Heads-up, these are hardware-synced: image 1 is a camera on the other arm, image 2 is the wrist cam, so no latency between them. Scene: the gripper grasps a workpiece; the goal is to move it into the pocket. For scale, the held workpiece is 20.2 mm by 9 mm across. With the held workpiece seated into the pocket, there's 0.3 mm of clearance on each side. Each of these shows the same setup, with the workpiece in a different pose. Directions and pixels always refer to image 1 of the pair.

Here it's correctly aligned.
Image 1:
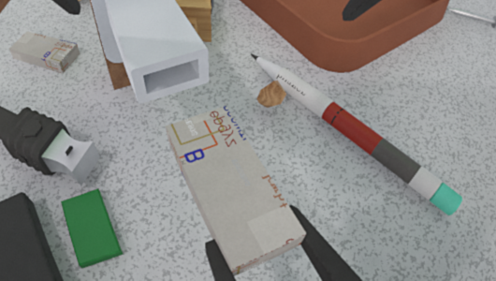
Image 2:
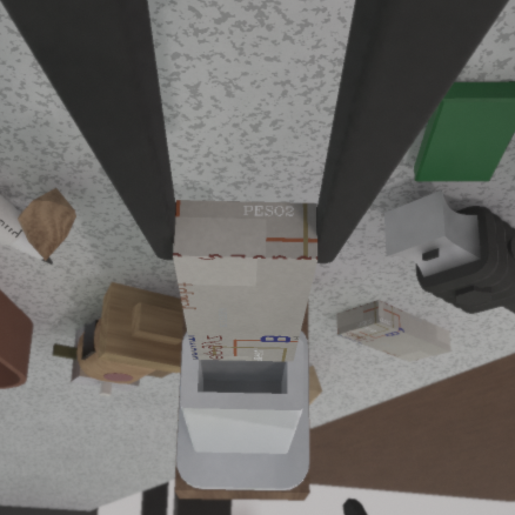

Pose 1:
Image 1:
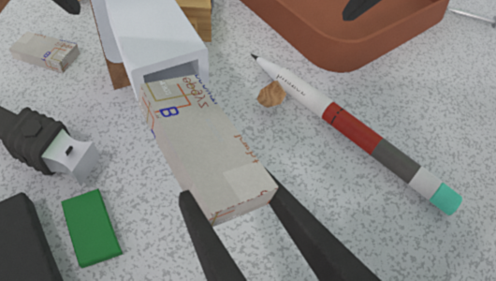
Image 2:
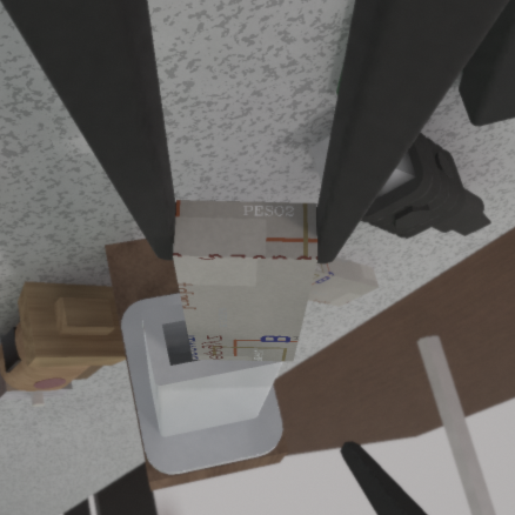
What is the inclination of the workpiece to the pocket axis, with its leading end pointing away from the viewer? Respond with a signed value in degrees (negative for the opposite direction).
-2
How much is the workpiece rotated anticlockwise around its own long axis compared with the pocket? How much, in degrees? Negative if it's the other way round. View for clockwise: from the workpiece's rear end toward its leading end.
-14
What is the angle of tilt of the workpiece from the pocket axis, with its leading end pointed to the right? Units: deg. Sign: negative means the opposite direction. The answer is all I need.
-4
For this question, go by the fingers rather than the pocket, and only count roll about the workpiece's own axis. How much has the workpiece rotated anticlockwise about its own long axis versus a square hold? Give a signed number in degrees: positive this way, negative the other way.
0
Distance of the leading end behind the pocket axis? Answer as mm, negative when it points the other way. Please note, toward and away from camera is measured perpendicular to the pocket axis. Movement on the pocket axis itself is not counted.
-6.2
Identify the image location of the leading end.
(167, 89)
